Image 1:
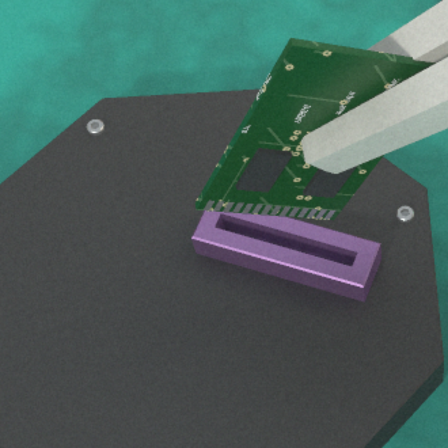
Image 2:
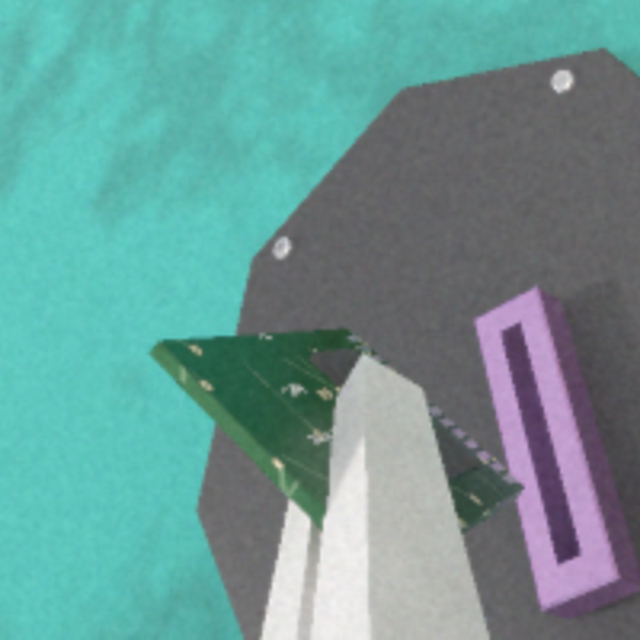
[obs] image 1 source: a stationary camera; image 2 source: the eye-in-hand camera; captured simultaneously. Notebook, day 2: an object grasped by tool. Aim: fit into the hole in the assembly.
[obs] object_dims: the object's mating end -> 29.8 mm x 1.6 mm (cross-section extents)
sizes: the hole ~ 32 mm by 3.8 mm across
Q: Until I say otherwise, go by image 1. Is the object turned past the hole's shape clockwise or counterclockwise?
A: counterclockwise

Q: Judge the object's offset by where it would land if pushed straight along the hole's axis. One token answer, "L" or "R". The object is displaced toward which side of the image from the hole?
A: L

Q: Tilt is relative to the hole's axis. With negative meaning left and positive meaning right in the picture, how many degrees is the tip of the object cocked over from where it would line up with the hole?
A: -26.9°

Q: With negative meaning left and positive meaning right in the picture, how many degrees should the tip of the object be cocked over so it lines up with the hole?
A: 26.9°

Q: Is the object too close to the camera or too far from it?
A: Too close

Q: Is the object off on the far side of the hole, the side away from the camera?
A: No

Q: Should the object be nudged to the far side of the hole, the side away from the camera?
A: Yes
